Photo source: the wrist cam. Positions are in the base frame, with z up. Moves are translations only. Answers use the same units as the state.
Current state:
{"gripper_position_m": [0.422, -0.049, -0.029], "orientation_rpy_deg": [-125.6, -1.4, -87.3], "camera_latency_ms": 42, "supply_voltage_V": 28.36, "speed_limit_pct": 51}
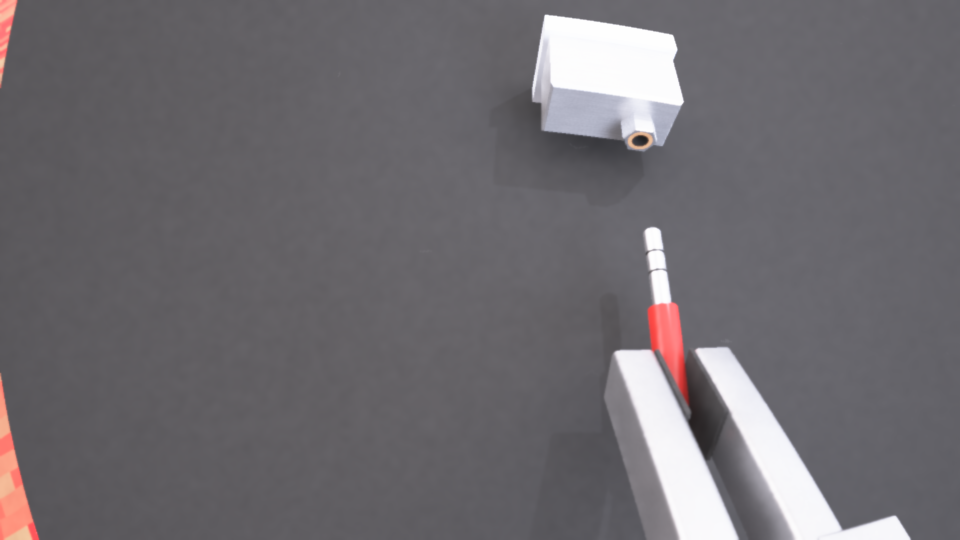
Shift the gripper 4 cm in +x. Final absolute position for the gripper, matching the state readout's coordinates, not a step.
[0.462, -0.049, -0.029]
